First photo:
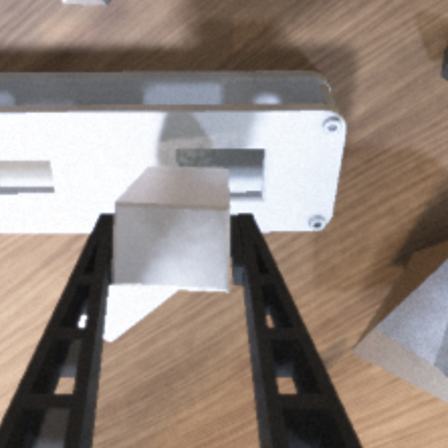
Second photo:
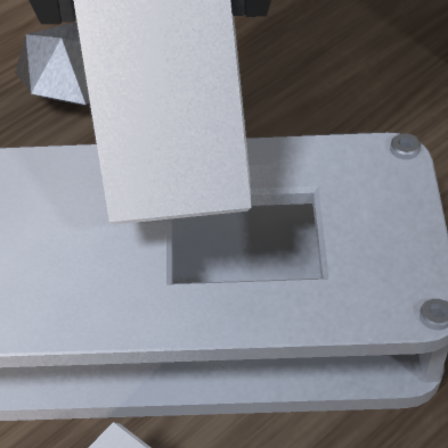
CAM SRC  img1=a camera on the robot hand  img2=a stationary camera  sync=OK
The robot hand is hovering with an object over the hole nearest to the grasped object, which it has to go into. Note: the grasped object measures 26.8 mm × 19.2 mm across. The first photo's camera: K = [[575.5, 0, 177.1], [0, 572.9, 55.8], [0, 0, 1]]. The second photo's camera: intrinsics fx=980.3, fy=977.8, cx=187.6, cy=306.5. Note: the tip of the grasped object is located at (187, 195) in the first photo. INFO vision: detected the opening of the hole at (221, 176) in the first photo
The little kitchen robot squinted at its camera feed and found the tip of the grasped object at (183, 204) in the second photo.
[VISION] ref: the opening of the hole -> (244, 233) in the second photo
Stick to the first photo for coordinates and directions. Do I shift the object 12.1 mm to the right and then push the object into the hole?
Not yet. Tilt the object's rear end 2.4° to the right and 32.3° away from the viewer, pivoting on its tip. Then make that move, and push it straight in.
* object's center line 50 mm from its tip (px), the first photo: (174, 233)
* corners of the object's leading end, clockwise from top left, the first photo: (150, 167), (225, 170), (224, 223), (149, 220)
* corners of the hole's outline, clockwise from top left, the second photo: (171, 195), (314, 189), (323, 275), (171, 280)
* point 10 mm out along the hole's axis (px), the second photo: (244, 201)
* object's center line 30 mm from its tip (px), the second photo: (163, 49)
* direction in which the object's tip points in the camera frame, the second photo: [0.12, 0.91, 0.39]
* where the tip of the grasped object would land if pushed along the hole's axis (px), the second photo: (185, 235)
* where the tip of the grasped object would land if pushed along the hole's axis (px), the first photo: (187, 175)

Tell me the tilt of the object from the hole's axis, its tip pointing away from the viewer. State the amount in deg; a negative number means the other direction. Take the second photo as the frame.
-32.1

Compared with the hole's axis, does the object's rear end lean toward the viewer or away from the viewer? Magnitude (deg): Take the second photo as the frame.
away, 32.1°
